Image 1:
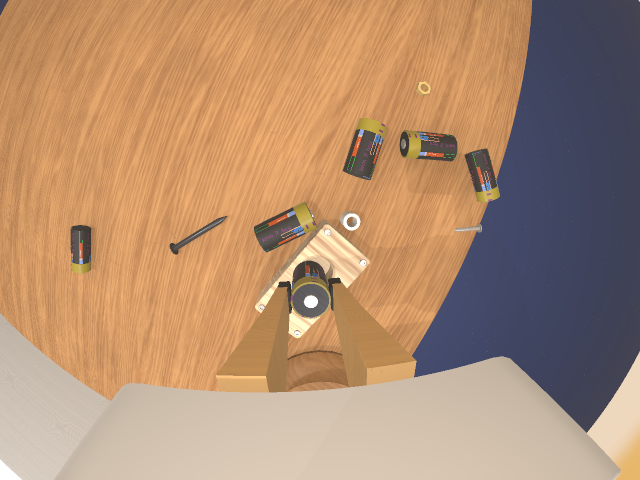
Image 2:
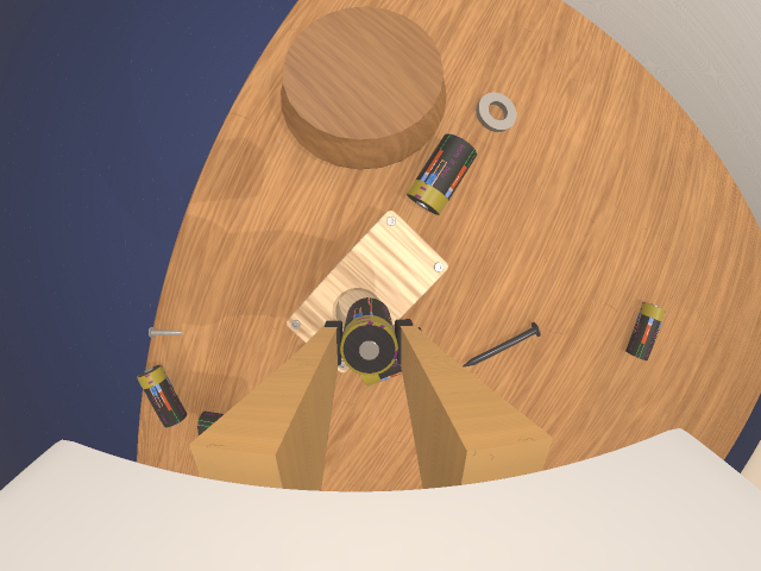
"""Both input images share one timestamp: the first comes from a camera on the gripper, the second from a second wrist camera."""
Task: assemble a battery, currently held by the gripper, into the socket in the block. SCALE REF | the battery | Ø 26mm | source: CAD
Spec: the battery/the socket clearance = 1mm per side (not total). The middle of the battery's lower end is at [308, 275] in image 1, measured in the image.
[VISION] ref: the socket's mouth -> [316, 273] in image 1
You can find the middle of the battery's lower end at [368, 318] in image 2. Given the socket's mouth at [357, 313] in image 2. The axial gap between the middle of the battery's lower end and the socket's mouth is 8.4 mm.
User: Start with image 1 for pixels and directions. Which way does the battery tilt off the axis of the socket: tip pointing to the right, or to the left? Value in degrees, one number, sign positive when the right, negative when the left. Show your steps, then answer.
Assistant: Tip at [308, 275]
50 mm back along its center line: [310, 301]
If it were straight, that would be at [310, 301]
The difference has a component of 0.0 px to the right
At about 1.58 px/mm, that's 0.0 / 1.58 = 0.0 mm
Its rear end leans asin(0.0 / 50) = 0° that way
Answer: 0
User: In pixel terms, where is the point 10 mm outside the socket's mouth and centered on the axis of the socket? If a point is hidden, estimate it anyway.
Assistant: [317, 277]
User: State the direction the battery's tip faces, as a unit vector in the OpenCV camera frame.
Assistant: [-0.04, -0.21, 0.98]
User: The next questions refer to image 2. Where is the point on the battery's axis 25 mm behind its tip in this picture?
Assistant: [368, 332]
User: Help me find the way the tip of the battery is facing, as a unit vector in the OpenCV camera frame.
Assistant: [-0.01, -0.19, 0.98]
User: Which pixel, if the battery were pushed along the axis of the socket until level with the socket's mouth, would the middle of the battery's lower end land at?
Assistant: [368, 315]
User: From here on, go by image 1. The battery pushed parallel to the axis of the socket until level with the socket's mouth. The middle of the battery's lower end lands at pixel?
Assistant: [308, 272]
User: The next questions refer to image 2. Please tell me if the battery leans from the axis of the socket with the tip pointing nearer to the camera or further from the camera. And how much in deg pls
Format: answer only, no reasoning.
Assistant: 0°
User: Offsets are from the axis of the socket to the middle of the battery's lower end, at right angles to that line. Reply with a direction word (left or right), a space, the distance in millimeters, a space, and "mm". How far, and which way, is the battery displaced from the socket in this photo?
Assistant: right 6.7 mm
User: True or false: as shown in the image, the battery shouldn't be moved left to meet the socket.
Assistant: False
